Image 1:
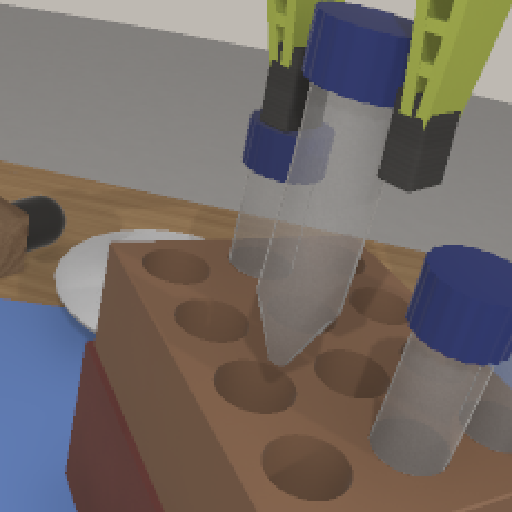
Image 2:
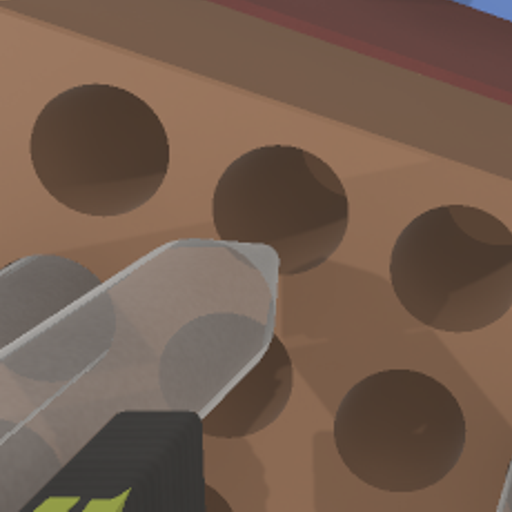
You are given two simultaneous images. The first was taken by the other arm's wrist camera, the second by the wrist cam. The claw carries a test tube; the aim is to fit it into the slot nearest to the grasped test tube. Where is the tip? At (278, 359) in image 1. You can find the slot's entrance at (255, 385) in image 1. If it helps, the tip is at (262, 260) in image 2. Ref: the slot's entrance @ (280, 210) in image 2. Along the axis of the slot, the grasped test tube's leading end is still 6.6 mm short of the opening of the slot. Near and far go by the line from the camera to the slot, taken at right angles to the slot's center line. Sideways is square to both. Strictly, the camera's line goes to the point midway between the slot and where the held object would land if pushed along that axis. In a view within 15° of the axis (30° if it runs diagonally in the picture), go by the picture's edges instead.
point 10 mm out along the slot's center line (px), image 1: (264, 353)
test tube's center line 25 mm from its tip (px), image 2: (174, 332)
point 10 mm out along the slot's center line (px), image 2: (254, 233)
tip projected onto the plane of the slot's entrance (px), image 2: (279, 244)
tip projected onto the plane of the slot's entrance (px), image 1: (271, 379)
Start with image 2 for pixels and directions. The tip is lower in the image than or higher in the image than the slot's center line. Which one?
lower
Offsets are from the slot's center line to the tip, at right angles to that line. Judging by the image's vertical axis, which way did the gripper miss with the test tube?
Down
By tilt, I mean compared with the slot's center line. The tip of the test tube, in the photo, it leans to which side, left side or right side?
right
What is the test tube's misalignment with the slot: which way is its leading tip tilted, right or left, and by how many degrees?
Right, 2.5 degrees
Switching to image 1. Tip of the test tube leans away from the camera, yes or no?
Yes
